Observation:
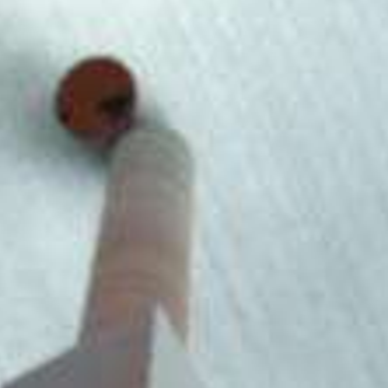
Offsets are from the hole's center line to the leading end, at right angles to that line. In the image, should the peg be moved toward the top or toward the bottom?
Top
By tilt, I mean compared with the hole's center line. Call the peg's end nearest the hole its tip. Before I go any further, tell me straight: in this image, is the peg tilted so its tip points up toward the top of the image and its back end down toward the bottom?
No
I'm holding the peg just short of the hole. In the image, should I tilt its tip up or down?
Up
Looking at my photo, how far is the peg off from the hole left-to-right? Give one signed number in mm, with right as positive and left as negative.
+4.3 mm
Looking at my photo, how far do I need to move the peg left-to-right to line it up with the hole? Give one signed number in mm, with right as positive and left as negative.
-4.3 mm
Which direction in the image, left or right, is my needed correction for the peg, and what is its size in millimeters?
Left, 4.3 mm
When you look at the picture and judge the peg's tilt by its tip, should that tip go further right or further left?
The tip should go further left.
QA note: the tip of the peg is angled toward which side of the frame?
Right
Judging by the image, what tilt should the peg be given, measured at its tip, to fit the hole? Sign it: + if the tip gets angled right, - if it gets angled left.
-21°
